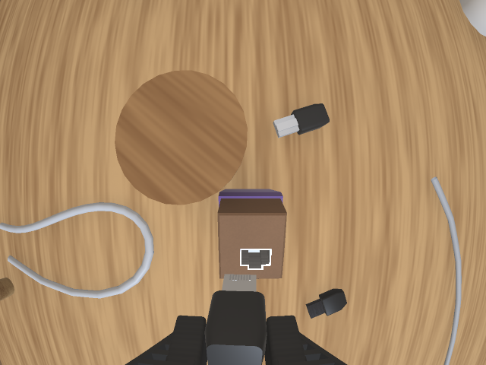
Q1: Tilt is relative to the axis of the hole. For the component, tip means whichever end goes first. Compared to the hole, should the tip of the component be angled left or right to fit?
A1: Left.

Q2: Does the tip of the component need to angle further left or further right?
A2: Further left

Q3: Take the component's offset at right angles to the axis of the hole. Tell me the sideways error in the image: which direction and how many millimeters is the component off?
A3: Left, 7 mm

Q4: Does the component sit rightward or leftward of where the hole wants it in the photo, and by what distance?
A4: Leftward, 7 mm

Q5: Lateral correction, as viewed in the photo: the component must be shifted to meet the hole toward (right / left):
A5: Right
